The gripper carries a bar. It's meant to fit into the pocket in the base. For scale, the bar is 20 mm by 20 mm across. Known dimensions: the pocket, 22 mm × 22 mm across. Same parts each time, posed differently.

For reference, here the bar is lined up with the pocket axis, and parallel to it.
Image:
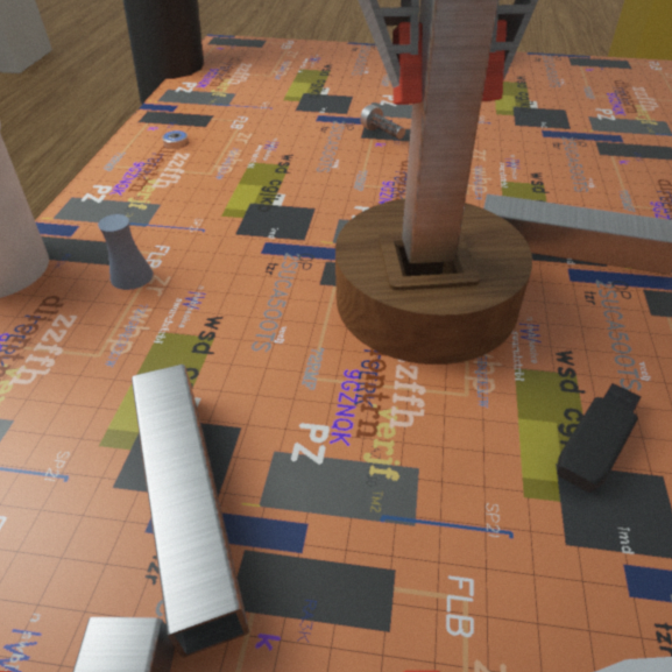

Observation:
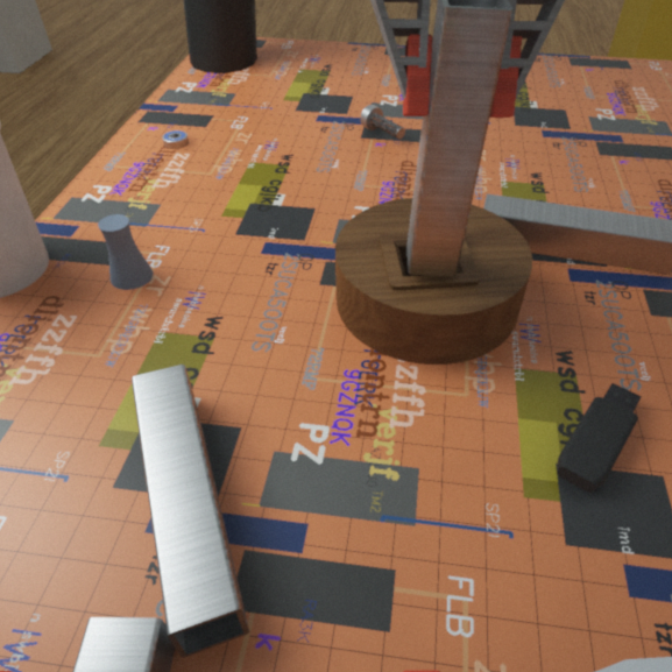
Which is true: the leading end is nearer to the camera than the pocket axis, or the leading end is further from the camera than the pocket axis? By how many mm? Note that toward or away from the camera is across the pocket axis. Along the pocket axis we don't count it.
nearer, 6.1 mm
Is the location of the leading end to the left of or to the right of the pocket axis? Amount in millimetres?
right, 1.7 mm
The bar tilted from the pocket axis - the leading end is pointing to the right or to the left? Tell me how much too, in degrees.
left, 1.9 deg
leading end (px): [431, 260]
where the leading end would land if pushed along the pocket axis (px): [430, 265]

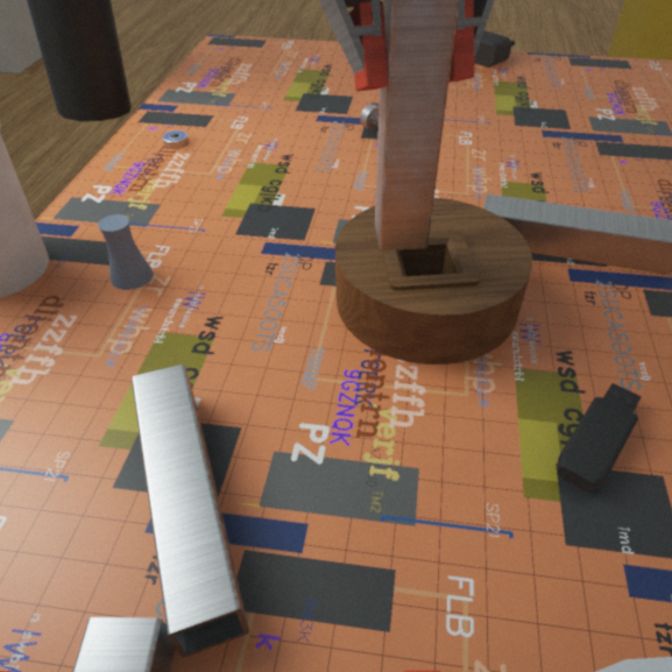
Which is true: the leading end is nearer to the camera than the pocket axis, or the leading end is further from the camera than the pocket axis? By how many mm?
nearer, 2.5 mm
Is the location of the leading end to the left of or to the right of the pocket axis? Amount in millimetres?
left, 12.1 mm
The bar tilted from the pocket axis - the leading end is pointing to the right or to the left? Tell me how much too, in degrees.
left, 0.4 deg
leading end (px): [400, 234]
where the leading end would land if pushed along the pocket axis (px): [399, 257]

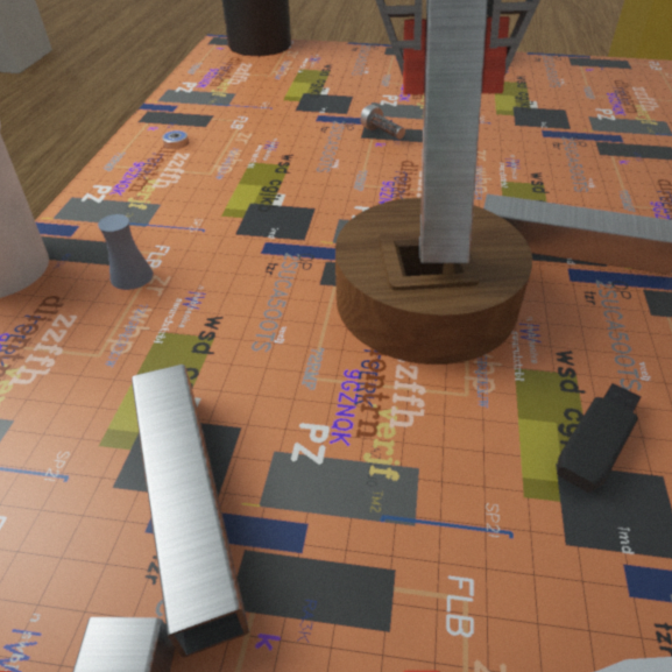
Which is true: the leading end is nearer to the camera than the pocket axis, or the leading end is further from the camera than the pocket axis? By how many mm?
nearer, 4.6 mm
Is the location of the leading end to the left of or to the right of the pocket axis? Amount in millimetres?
right, 6.8 mm
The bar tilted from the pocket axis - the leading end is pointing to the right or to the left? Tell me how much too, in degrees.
right, 5.0 deg
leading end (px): [444, 255]
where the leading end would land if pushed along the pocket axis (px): [442, 264]
